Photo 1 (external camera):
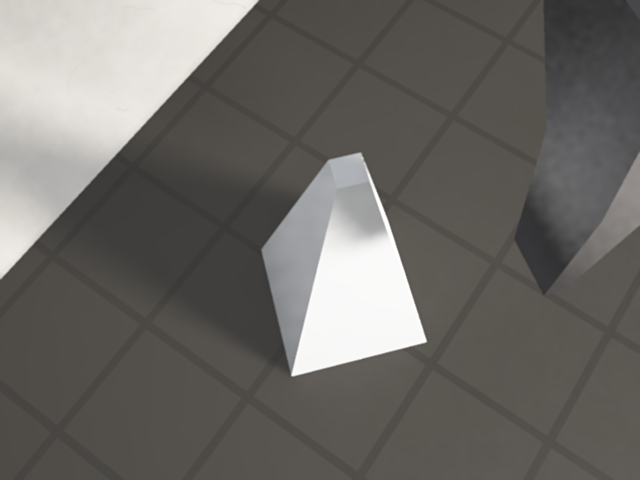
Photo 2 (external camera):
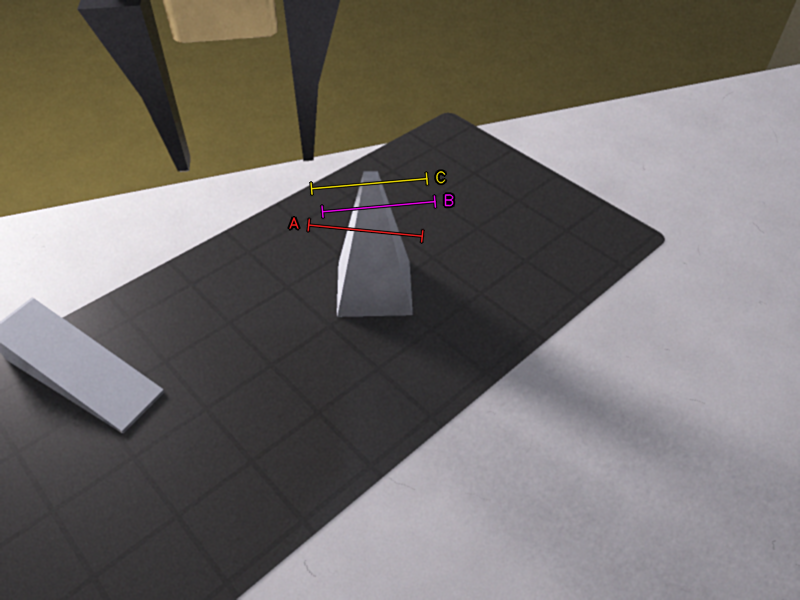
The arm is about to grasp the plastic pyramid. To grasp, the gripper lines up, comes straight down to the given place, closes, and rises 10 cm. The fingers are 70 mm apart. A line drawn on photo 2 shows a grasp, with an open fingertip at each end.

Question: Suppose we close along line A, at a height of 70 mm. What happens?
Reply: It slips out as the fingers close.
